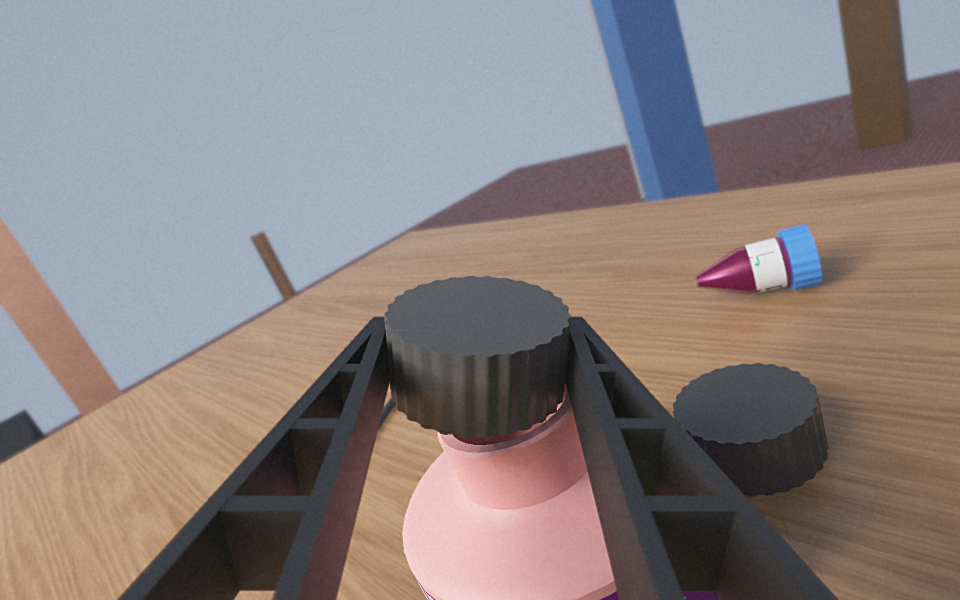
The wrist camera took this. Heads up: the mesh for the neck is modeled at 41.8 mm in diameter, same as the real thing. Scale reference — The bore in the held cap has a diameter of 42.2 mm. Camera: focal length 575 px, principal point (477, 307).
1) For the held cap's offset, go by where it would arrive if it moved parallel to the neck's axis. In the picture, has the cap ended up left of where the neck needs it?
Yes
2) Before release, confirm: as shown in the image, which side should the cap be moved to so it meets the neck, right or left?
Right
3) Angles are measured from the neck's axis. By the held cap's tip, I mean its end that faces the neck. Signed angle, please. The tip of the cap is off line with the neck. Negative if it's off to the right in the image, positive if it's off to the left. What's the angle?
20°
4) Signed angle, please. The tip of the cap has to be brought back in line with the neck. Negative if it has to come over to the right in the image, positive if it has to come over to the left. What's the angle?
-20°
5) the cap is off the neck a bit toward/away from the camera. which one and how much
away, 1 mm
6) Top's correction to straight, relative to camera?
8° away from the camera.
